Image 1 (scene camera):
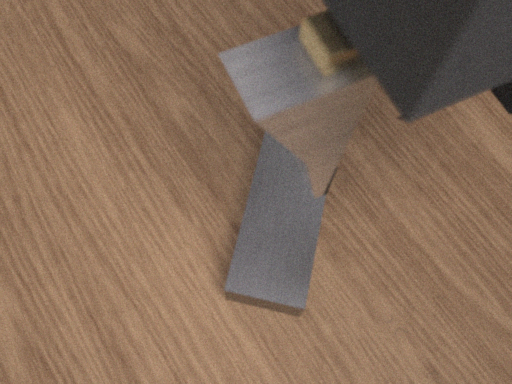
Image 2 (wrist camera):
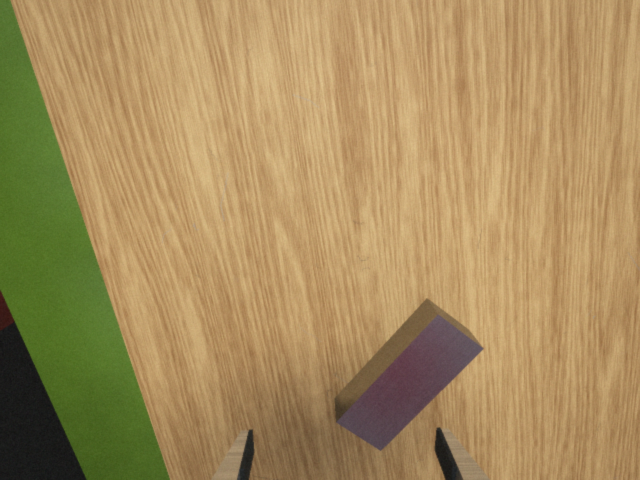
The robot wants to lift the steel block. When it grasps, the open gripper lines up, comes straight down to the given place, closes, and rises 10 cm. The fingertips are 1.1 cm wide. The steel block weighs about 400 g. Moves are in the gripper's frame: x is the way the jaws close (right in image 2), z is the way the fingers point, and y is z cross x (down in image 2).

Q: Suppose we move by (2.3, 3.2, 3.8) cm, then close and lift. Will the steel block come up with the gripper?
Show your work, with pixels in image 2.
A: Open fingertips: (312, 431) and (450, 430)
Their height above the table: 2.9 cm
Way in: clear.
Between the pads: nothing. They close 0.9 cm short of it.
Answer: No

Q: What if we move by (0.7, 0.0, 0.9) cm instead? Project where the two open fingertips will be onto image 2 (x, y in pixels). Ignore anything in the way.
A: (272, 422) and (444, 421)
